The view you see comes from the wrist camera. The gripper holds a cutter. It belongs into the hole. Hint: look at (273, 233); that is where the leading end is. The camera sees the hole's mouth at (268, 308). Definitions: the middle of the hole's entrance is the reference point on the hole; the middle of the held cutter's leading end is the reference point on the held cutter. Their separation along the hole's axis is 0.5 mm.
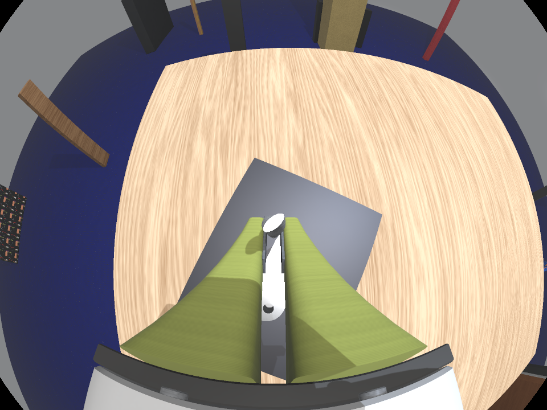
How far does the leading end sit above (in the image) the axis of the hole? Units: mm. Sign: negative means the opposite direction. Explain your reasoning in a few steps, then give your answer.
Leading end at (273, 233), hole at (268, 308)
Gap along the axis ≈ 0.5 mm
Pushed straight in, it lands at (273, 233)
Its miss has a component of 76.1 px up in the image
Scale that way ≈ 1.72 px/mm
Offset = 76.1 / 1.72 = 44.2 mm
Answer: 44.2

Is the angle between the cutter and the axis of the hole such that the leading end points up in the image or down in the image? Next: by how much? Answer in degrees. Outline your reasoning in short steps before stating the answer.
Leading end at (273, 233)
50 mm back along its center line: (273, 228)
If it were straight, that would be at (271, 208)
The difference has a component of 19.1 px down in the image
At about 2.84 px/mm, that's 19.1 / 2.84 = 6.7 mm
Its tail end leans asin(6.7 / 50) = 8° that way, so its leading end points up in the image
Answer: 8 deg up

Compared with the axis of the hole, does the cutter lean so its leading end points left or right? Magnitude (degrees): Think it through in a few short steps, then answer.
Leading end at (273, 233)
50 mm back along its center line: (273, 228)
If it were straight, that would be at (271, 208)
The difference has a component of 2.4 px right
At about 2.93 px/mm, that's 2.4 / 2.93 = 0.8 mm
Its tail end leans asin(0.8 / 50) = 1° that way, so its leading end points left
Answer: 1 deg left

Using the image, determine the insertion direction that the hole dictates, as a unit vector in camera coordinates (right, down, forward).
[0.02, 0.30, 0.95]

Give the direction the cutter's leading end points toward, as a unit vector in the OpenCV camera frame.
[0.00, 0.17, 0.98]

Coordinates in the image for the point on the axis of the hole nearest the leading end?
(268, 308)
